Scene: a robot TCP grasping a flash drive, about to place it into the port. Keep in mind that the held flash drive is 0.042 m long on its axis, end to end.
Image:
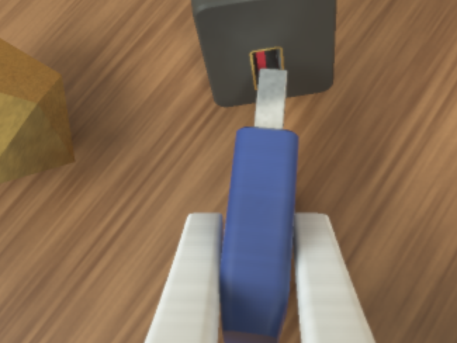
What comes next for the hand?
Swing the flash drive's back end 13.5 deg to the right, pivoting on its tip. Twist it 3.8 deg anticlockwise, as seen from its back end. Shift the flash drive 2 mm nearer to the camera. Then slide it straight in.

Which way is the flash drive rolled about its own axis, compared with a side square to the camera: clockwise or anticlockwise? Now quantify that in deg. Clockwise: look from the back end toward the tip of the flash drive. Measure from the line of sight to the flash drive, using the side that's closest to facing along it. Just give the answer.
1.8 deg anticlockwise

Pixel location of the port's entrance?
(267, 69)

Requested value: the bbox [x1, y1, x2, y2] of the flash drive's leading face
[260, 67, 287, 105]

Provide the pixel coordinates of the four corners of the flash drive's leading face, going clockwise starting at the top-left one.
(260, 67), (287, 69), (285, 105), (260, 103)

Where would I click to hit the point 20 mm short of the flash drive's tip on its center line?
(263, 196)

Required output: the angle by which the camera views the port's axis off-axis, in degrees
58.4

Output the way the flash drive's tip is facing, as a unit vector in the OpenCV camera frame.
[0.14, -0.83, 0.54]

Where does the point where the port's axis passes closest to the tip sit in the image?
(270, 82)

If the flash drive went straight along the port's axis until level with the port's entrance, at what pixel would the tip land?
(270, 74)
